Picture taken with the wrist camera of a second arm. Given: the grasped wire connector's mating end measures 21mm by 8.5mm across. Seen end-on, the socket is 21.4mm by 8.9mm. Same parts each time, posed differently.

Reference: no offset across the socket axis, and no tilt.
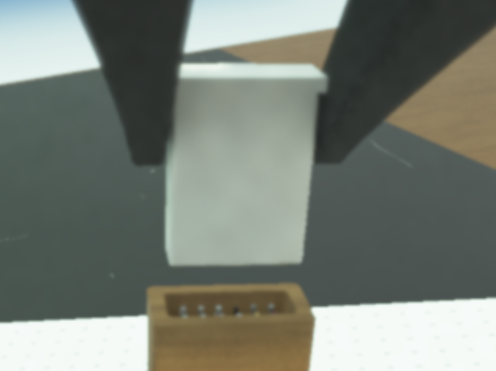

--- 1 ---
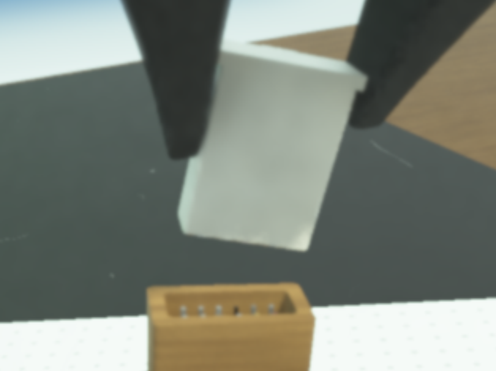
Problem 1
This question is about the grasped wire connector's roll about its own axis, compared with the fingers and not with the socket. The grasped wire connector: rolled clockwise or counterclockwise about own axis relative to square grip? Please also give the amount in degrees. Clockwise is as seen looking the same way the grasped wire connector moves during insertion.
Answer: 6 degrees clockwise
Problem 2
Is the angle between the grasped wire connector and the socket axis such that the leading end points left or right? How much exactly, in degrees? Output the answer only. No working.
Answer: 10 degrees left
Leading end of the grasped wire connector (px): (241,232)
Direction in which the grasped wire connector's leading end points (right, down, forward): [-0.20, 0.85, 0.48]
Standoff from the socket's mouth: 10.4 mm

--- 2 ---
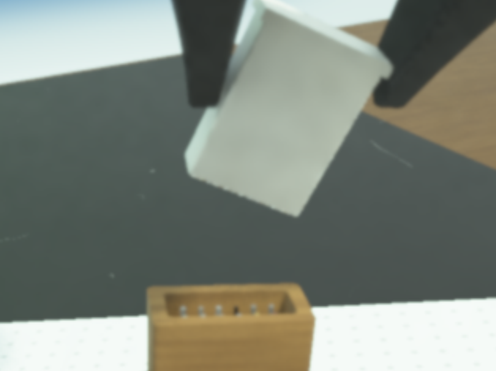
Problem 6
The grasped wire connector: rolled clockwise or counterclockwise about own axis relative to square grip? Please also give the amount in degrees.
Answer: 2 degrees clockwise
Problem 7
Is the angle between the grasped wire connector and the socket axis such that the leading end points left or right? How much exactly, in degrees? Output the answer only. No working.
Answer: 23 degrees left
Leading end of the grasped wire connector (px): (241,185)
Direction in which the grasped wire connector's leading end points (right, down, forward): [-0.41, 0.75, 0.51]
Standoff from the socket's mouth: 15.4 mm
